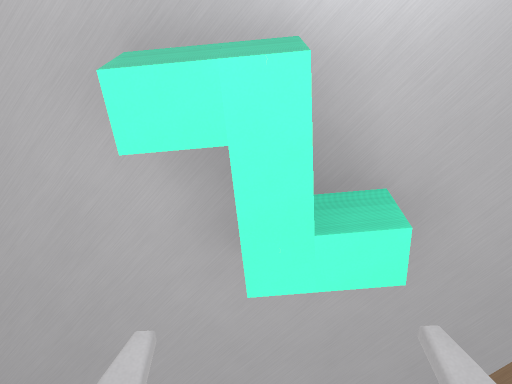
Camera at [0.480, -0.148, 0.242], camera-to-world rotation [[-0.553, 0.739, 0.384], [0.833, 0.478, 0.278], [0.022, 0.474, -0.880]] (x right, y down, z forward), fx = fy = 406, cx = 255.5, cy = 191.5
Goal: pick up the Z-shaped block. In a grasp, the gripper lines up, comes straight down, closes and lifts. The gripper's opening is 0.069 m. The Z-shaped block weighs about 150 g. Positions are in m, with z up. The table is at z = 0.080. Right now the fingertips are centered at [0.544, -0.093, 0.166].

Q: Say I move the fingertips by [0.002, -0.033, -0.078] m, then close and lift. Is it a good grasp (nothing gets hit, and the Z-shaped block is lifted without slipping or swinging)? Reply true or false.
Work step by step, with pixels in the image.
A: Open fingertips: [117, 158] and [285, 157]
Their height above the table: 0.009 m
Way in: a finger hits the Z-shaped block at [302, 178].
Answer: false

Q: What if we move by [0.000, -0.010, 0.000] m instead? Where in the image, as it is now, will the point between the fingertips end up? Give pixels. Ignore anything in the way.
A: [255, 318]

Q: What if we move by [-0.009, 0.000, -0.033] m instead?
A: [294, 238]
